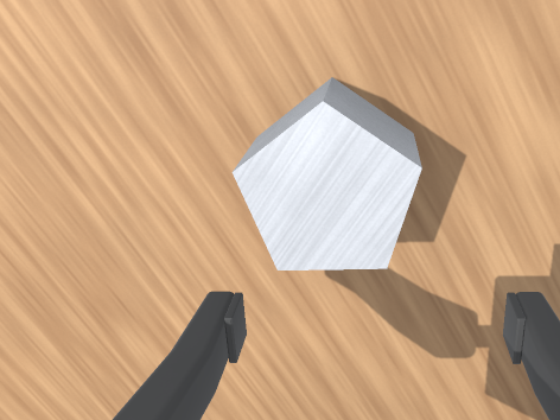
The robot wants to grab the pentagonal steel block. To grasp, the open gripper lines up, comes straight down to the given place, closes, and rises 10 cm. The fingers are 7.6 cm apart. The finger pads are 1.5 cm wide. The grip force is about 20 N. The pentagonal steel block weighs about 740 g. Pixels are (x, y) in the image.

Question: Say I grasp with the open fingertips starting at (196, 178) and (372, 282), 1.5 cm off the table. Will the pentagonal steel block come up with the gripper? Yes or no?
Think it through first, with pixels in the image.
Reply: Way in: clear.
The fingers overlap it by 2.7 cm from their tips.
They meet a corner or a slope.
That's too steep for friction to hold.
Answer: No
